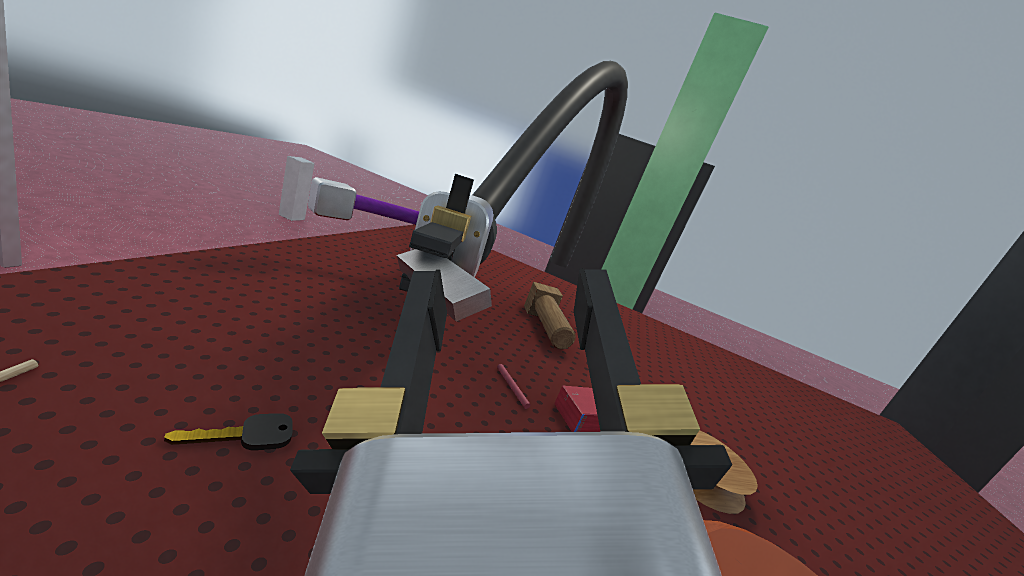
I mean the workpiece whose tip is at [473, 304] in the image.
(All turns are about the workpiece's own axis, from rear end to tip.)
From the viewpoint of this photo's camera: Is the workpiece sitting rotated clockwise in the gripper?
No
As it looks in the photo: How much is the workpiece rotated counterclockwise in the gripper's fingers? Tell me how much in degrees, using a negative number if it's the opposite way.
+25.6
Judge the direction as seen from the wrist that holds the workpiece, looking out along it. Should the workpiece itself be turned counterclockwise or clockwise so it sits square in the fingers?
Counterclockwise
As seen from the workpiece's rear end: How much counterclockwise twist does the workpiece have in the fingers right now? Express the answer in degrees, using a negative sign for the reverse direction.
-25.6
